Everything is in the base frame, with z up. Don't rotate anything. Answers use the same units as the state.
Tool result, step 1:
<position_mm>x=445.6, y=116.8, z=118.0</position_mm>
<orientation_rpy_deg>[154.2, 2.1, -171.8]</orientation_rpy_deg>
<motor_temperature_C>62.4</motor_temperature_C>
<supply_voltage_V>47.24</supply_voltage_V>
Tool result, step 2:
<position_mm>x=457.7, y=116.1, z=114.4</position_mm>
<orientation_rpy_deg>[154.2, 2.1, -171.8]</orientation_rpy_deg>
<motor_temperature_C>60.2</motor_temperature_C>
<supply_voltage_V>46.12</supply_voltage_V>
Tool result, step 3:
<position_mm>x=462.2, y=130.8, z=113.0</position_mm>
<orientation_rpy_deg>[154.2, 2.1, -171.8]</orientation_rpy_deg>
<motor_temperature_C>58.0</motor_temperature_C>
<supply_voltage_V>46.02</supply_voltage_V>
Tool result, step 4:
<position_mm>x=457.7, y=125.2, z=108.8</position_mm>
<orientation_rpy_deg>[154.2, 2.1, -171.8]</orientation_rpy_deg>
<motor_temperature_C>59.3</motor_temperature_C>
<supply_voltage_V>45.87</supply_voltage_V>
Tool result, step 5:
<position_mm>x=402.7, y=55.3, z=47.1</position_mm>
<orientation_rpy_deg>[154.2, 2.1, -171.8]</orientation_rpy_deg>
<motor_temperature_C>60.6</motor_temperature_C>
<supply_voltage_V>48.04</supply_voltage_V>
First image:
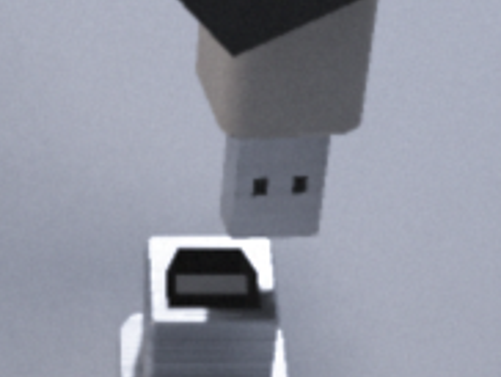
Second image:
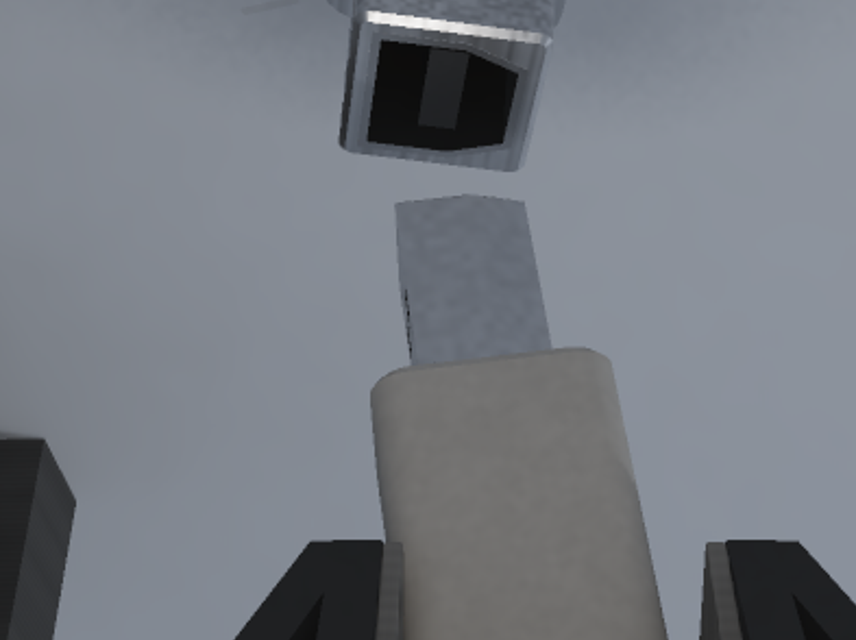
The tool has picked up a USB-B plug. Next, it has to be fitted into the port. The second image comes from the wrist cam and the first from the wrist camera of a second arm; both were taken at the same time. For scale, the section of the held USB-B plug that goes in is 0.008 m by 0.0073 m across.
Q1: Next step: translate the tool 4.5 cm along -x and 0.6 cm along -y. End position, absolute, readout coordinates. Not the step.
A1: x=357.7, y=49.3, z=47.1
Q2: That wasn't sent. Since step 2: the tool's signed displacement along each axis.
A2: x=-55.0, y=-60.8, z=-67.3
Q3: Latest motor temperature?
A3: 60.6 C
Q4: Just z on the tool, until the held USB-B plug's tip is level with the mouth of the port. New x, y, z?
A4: x=402.7, y=55.3, z=41.1
